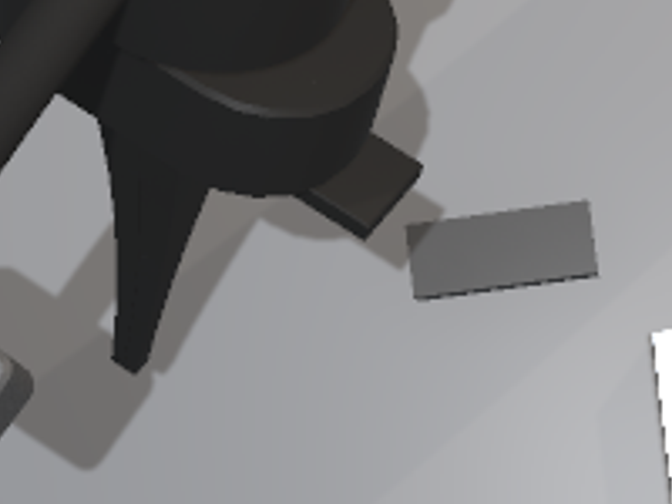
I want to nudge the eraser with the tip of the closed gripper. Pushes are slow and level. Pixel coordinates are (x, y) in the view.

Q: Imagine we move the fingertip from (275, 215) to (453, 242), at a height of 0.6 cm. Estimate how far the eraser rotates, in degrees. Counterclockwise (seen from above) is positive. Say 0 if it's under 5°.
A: 0
